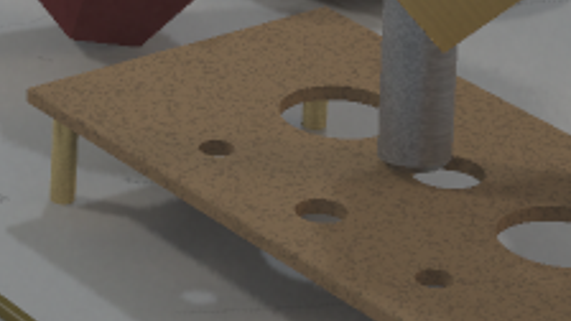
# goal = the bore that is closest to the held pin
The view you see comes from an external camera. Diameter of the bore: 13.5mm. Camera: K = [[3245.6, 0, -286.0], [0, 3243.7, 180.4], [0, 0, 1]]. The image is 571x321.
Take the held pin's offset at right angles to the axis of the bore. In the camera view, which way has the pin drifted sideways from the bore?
To the left
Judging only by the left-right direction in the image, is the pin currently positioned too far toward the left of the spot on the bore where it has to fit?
Yes
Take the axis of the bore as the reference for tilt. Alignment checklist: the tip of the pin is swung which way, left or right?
right
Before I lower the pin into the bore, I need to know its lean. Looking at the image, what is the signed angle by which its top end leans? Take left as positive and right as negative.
3°
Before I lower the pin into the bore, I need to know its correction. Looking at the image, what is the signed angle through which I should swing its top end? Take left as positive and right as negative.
-3°
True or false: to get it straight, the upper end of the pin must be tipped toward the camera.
True
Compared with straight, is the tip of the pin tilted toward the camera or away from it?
The tip is tilted 9° toward the camera.
